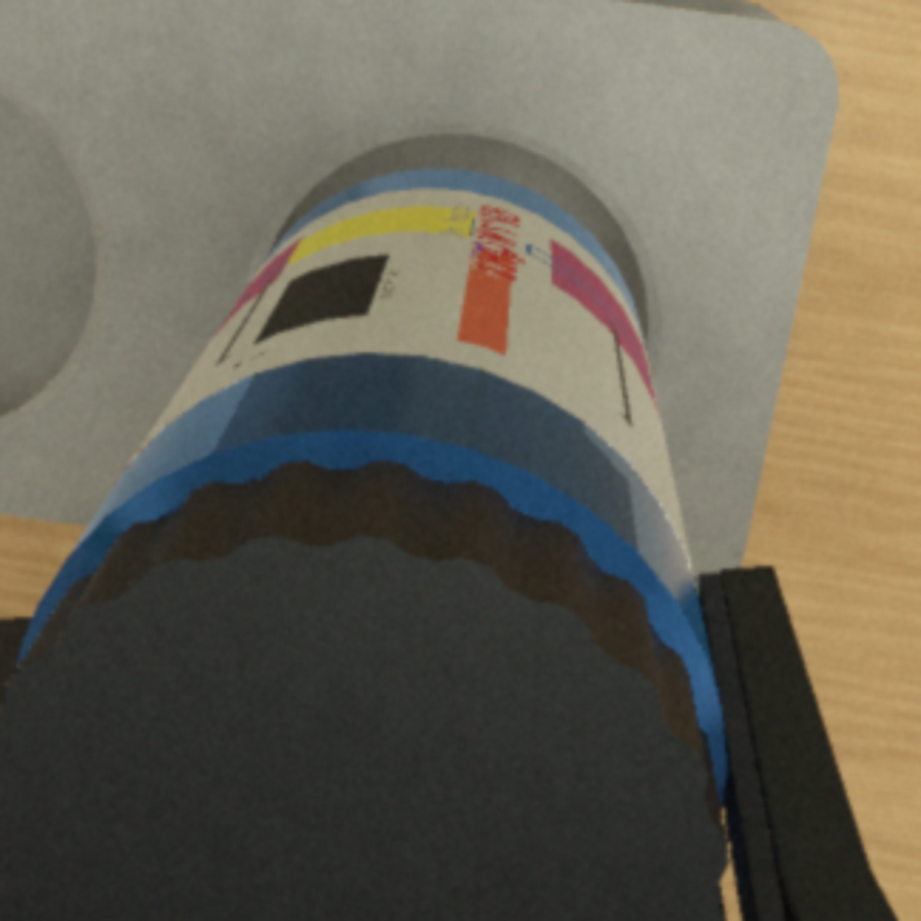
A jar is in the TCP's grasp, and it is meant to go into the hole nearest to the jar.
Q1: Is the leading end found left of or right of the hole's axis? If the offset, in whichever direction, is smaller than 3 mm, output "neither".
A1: neither
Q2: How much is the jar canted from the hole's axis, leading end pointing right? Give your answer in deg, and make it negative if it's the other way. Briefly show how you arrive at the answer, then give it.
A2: Leading end at (440, 363)
50 mm back along its center line: (409, 522)
If it were straight, that would be at (421, 520)
The difference has a component of 11.6 px left
At about 9.64 px/mm, that's 11.6 / 9.64 = 1.2 mm
Its tail end leans asin(1.2 / 50) = 1° that way, so its leading end points right
=> 1
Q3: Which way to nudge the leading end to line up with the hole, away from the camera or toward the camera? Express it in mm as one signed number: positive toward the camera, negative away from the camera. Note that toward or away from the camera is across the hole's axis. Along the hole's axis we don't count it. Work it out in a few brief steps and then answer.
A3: Leading end at (440, 363), hole at (450, 329)
Gap along the axis ≈ 27.8 mm
Pushed straight in, it lands at (447, 304)
Its miss has a component of 25.4 px toward the camera
Scale that way ≈ 6.19 px/mm
Offset = 25.4 / 6.19 = 4.1 mm
=> -4.1
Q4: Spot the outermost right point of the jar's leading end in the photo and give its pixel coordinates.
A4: (626, 386)
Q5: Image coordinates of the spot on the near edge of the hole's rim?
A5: (472, 136)
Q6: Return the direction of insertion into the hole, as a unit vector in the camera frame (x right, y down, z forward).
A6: [0.05, -0.28, 0.96]
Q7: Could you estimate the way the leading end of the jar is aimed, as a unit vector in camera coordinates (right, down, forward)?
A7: [0.07, -0.28, 0.96]
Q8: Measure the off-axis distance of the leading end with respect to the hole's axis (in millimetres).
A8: 4.2
